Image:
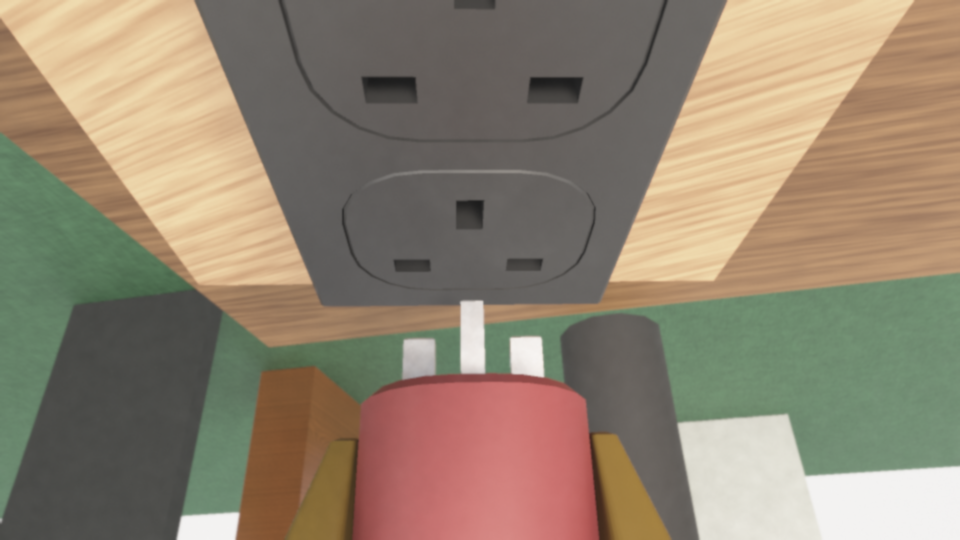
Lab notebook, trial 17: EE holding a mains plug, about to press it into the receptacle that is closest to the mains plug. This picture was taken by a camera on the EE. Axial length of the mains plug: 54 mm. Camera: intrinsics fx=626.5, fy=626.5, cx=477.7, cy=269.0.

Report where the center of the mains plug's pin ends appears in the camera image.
[472, 322]
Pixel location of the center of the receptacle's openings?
[469, 238]
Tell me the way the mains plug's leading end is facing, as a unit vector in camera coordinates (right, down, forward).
[-0.02, -0.89, 0.45]
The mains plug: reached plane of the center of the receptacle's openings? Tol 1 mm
no
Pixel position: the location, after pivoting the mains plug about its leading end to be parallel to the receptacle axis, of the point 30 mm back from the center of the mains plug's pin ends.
[475, 481]
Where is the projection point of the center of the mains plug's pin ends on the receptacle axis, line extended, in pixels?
[470, 287]
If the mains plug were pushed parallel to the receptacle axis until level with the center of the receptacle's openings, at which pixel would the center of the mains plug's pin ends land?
[471, 278]
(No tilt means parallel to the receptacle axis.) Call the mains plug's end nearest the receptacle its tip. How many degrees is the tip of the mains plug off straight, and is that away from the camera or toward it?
3°, toward the camera
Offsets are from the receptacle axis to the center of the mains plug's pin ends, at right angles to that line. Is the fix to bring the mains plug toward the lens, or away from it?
Toward the lens, 14.6 mm.
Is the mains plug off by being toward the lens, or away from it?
Away from the lens, 14.6 mm.
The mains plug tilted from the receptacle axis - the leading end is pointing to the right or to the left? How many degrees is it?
0°
